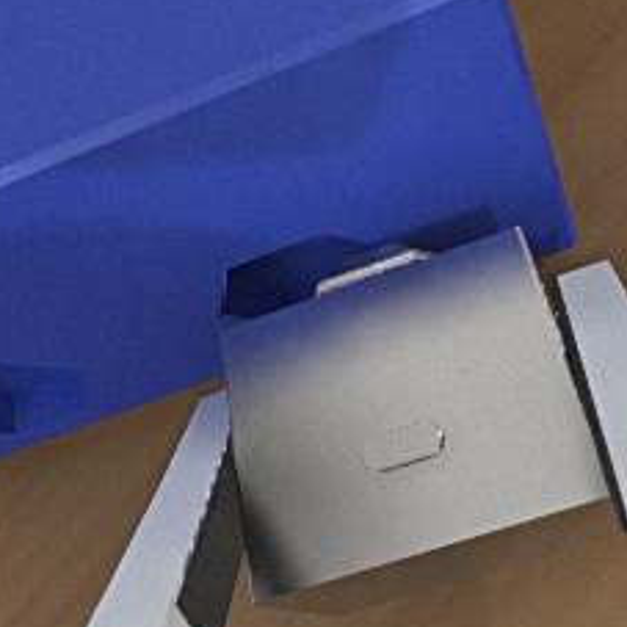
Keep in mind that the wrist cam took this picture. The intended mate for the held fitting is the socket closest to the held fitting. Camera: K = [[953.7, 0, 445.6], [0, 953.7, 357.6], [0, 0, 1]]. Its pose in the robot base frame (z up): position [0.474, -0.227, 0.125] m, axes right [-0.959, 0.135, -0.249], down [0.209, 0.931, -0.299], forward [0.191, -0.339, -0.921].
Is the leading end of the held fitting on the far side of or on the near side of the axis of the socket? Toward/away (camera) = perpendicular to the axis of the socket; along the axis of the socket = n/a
near side
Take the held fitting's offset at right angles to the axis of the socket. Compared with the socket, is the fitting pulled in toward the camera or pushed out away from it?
Pulled in
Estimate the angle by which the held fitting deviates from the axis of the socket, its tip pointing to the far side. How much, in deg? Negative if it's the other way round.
0
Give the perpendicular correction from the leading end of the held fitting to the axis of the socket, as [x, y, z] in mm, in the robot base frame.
[9.9, 1.3, -0.4]
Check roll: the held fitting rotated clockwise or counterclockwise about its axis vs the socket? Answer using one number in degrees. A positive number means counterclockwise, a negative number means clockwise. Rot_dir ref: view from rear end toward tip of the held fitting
0
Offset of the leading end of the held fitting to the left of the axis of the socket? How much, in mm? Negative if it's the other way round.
-9.6
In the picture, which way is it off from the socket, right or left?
right
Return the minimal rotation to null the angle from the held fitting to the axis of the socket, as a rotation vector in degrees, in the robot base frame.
[0, 0, 1]
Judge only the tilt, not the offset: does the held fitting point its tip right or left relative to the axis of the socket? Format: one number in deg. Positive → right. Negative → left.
+1
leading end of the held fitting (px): [384, 269]
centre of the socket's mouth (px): [308, 286]
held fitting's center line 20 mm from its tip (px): [422, 420]
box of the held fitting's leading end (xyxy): [338, 243, 430, 292]
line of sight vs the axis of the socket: 63 degrees
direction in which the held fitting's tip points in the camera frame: [-0.24, -0.90, 0.36]
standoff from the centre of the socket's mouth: 1.7 mm
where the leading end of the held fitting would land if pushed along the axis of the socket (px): [380, 257]
